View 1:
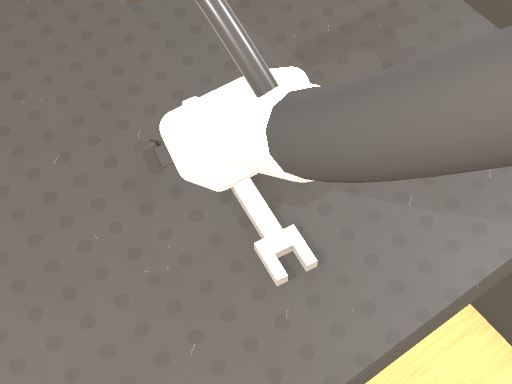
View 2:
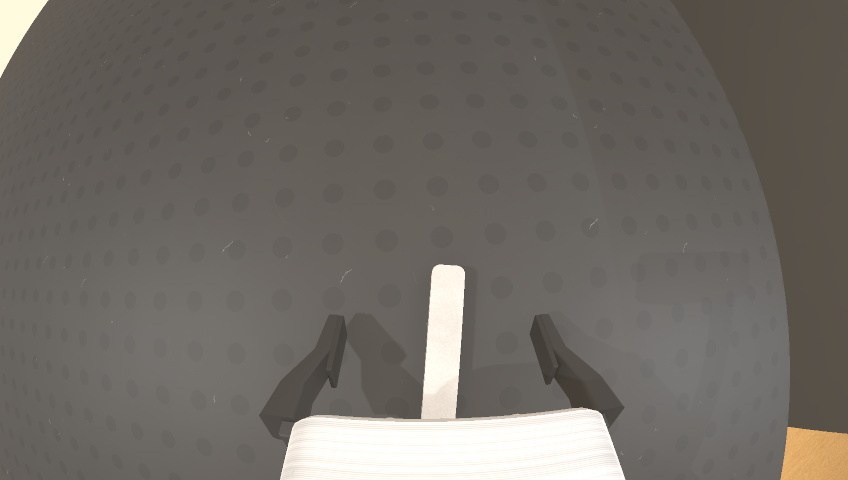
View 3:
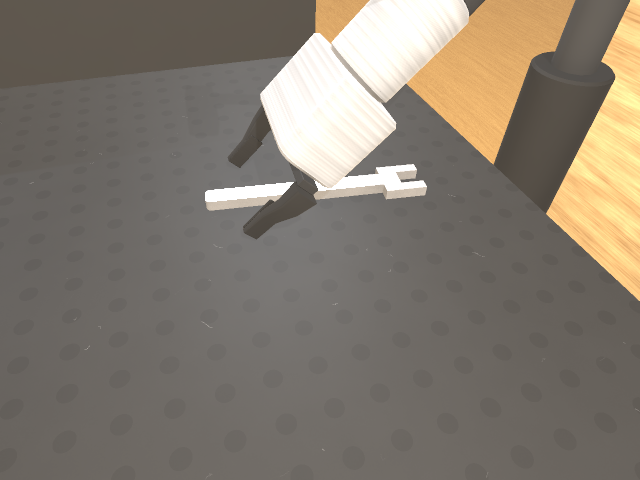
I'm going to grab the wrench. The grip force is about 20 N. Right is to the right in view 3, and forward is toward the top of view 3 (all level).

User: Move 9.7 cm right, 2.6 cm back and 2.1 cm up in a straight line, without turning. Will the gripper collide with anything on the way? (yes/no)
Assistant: no
